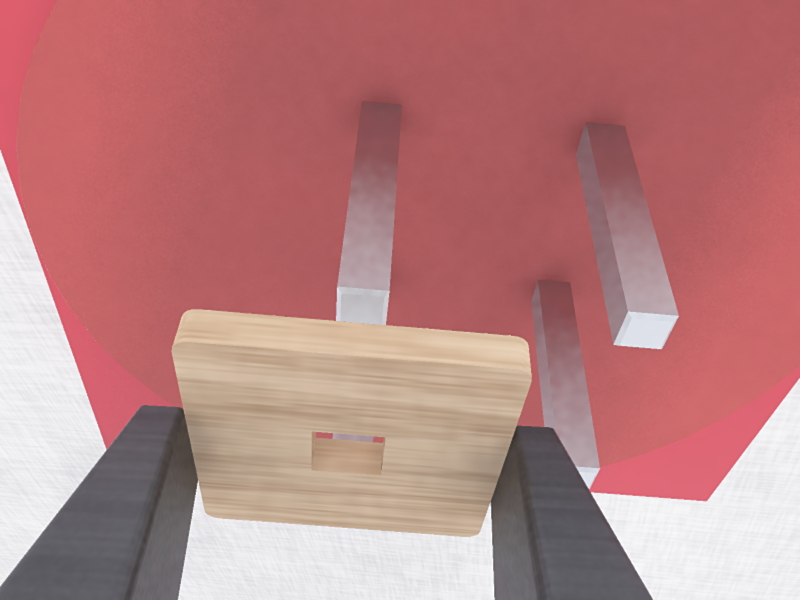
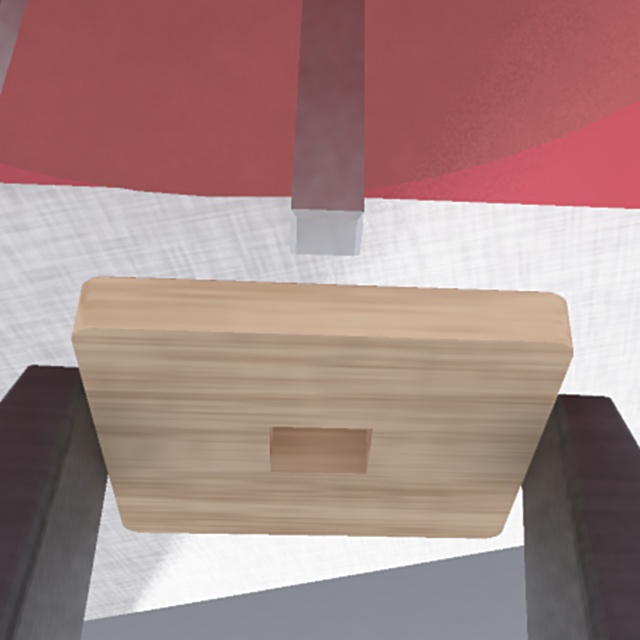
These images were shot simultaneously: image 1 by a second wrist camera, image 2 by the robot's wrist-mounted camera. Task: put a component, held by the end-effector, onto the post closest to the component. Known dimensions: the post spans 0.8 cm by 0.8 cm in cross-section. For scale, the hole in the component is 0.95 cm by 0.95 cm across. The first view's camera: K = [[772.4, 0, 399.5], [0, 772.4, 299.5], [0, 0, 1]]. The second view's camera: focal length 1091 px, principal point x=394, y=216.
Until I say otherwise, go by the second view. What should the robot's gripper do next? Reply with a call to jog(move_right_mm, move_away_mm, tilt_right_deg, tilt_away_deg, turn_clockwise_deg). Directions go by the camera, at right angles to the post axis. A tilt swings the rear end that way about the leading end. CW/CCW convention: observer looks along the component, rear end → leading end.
jog(0.0, 0.2, 0, 0, 0)
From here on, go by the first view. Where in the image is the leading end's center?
x=350, y=421
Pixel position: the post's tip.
x=361, y=309
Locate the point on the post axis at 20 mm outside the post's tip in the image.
x=351, y=416
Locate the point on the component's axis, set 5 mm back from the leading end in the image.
x=347, y=452
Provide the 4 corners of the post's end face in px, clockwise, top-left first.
x=341, y=293, x=384, y=296, x=381, y=325, x=340, y=321
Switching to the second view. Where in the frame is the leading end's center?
x=321, y=402
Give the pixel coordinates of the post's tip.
x=326, y=237
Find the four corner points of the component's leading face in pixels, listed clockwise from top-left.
x=78, y=273, x=571, y=290, x=496, y=494, x=131, y=487
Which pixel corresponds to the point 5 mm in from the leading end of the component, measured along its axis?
x=320, y=448
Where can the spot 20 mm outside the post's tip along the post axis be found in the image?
x=321, y=397
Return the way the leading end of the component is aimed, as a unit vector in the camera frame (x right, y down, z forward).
[-0.02, -0.78, 0.62]
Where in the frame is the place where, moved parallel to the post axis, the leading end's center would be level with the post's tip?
x=326, y=236
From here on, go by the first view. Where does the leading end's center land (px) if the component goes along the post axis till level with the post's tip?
x=361, y=310
